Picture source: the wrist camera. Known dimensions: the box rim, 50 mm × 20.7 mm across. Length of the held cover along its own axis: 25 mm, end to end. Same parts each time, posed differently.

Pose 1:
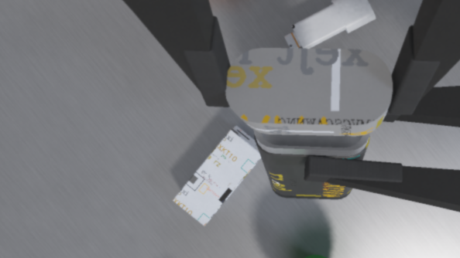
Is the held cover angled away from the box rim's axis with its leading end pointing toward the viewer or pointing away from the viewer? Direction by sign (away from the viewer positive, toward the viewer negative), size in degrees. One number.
7.8
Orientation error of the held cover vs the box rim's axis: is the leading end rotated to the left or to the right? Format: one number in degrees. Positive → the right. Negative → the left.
3.7
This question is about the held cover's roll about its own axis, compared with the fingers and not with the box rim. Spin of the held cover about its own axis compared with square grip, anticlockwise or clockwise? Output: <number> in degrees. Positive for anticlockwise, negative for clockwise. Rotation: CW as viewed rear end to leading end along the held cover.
0.4
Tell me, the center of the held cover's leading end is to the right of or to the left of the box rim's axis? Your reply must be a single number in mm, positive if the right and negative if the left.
0.4
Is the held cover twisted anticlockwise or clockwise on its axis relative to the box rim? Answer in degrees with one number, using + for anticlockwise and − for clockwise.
0.0

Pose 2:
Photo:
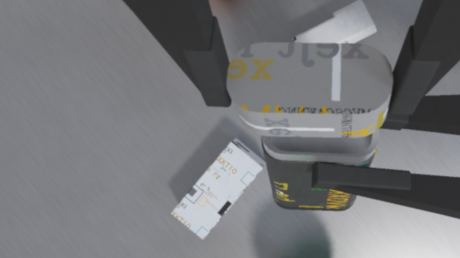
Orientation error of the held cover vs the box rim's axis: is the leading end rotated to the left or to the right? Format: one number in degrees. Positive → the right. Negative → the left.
4.1
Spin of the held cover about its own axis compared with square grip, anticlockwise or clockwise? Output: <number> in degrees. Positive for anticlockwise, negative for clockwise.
0.0
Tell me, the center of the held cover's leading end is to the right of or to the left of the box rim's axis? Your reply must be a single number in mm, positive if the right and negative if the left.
-3.9
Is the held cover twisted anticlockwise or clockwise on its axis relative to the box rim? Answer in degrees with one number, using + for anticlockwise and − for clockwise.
0.0

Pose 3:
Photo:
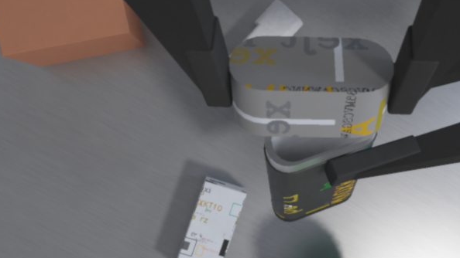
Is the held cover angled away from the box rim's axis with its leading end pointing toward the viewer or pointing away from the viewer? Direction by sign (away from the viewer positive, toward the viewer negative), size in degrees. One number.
-17.5
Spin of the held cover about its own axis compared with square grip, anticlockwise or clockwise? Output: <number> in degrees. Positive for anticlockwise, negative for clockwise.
2.2
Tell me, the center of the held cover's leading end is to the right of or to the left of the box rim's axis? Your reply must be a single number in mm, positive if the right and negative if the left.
-6.1
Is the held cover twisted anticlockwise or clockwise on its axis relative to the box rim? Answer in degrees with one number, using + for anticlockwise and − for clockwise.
-21.0

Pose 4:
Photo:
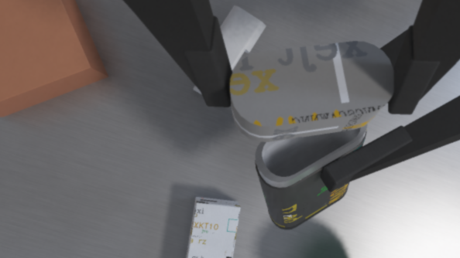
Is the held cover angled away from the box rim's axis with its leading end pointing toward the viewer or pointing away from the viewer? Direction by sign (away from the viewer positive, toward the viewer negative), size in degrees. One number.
5.8
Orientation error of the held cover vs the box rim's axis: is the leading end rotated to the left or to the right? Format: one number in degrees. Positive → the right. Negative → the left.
-6.0
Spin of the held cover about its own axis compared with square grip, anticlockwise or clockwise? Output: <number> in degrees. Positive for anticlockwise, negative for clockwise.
12.1
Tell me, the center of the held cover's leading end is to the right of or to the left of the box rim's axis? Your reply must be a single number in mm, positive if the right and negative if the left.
-2.9
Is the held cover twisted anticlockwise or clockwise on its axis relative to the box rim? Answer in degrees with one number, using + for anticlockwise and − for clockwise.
-21.2

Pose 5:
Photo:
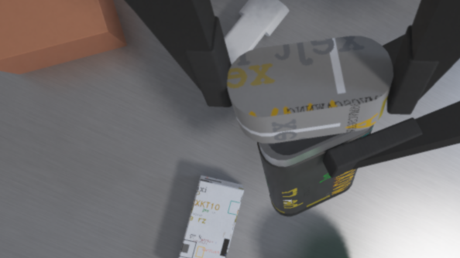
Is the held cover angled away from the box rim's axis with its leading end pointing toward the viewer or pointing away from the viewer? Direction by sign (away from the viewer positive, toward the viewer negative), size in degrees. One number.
-2.7
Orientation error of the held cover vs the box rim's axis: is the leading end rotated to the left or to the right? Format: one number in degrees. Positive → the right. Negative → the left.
1.4
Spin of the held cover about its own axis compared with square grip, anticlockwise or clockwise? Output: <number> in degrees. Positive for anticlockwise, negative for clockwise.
10.9
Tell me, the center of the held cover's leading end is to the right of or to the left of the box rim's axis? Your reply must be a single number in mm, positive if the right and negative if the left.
-3.0
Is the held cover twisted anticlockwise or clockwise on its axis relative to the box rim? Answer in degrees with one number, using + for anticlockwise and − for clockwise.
-16.2

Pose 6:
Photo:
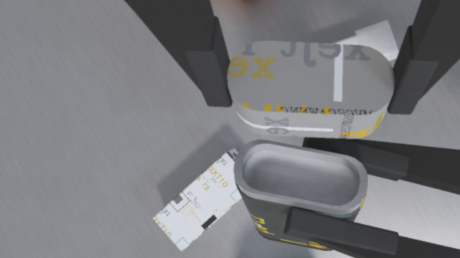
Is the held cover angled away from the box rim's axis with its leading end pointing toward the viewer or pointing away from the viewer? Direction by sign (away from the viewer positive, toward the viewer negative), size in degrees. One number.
0.0
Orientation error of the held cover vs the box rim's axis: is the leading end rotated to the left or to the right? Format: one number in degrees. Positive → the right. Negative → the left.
0.0
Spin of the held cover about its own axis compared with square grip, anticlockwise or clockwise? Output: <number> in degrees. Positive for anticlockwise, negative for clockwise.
0.0
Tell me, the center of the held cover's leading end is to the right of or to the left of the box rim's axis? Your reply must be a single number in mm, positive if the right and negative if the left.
2.8
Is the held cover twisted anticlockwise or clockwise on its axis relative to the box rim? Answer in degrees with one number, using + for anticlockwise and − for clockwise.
9.1

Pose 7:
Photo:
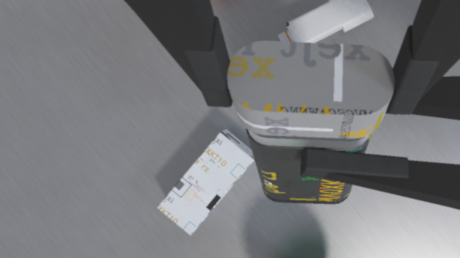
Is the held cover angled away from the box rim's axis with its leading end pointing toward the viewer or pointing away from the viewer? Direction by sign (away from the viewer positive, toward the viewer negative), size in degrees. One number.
0.0
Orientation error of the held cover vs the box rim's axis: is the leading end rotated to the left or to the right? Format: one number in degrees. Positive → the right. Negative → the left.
0.0
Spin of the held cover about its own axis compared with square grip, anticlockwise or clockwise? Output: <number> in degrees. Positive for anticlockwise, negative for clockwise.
0.0
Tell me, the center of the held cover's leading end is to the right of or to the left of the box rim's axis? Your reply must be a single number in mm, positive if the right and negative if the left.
0.0
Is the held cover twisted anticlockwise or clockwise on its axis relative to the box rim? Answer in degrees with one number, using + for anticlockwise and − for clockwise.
0.0

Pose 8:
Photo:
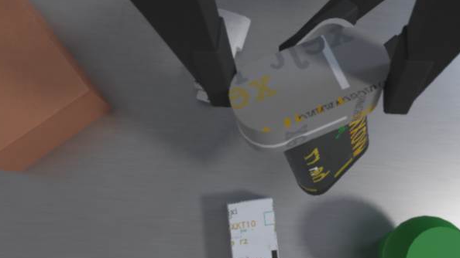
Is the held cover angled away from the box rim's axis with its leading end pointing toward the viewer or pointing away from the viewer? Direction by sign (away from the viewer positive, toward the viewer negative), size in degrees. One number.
5.8
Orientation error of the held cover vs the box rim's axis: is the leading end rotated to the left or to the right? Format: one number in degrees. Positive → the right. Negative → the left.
-6.7
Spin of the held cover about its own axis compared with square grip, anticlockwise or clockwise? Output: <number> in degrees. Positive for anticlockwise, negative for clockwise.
26.4
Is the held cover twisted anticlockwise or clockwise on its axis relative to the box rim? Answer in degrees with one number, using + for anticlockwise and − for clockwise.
-21.0
